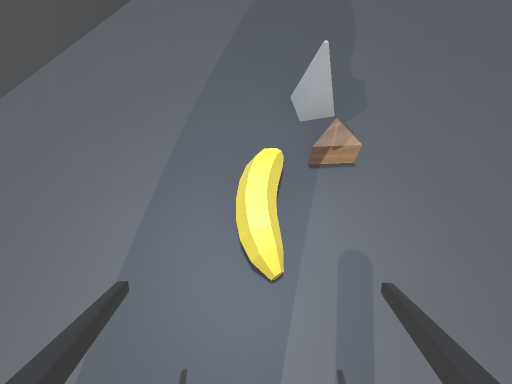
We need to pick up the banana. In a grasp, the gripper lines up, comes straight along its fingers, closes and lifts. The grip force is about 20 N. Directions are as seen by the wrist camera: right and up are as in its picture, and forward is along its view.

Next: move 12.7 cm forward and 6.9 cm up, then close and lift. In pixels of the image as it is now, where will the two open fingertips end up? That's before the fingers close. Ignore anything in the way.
(197, 153) and (314, 154)

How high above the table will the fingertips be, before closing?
4.7 cm

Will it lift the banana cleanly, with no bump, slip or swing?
No.

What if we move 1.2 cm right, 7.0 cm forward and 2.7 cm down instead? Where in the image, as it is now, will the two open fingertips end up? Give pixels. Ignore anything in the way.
(196, 291) and (350, 292)

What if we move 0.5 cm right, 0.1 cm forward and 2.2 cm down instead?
(143, 340) and (394, 341)
